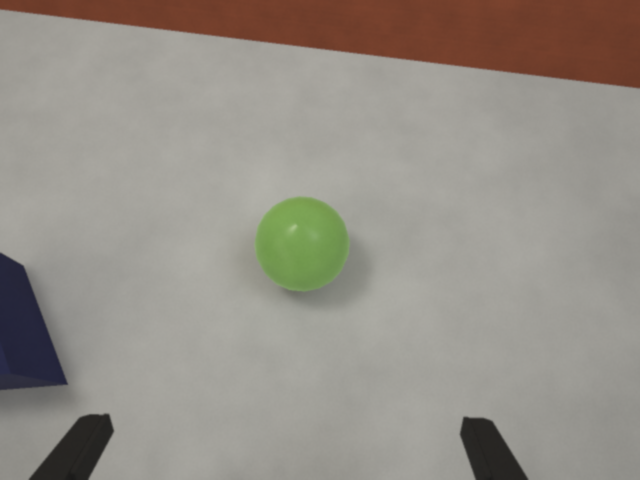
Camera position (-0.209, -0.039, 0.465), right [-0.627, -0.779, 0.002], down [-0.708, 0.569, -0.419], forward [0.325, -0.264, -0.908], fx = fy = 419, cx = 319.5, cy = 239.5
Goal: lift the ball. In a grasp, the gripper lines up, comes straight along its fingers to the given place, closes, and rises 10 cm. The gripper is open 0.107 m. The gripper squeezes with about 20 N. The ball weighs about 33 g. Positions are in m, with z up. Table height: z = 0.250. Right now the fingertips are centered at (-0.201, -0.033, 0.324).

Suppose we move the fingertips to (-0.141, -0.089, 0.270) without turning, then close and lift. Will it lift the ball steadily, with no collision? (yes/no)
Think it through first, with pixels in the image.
Open fingertips: (205, 249) and (417, 251)
Their height above the table: 0.020 m
Way in: clear.
The fingers overlap it by 0.024 m from their tips.
Width at the pads: 0.046 m
Once gripped, the pads press on it about 5° from head-on.
Weight: about 33 g
Center of mass: (302, 243)
The pads can hold that.
Answer: yes
